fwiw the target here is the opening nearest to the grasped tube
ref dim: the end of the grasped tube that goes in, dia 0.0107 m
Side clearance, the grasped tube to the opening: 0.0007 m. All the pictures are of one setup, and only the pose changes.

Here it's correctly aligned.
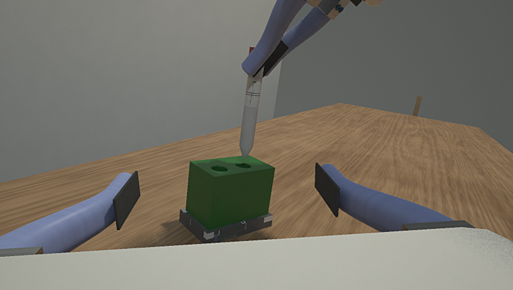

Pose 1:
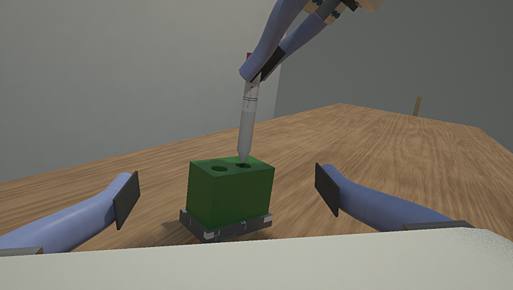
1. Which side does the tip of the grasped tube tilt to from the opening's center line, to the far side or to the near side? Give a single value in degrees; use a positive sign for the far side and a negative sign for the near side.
0

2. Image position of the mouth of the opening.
(243, 165)

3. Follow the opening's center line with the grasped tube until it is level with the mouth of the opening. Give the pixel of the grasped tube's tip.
(241, 164)
